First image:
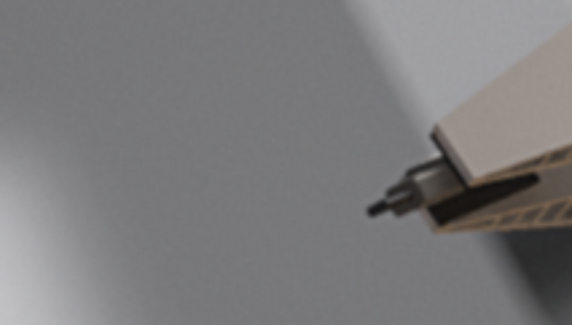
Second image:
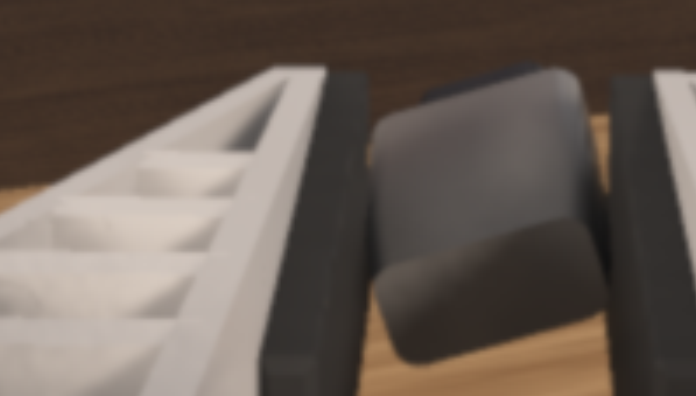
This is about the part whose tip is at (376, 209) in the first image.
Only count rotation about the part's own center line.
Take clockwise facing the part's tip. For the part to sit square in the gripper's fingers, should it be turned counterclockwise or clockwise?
counterclockwise
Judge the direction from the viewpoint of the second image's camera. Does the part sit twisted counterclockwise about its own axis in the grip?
yes
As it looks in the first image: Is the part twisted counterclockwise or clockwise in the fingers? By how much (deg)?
17° clockwise
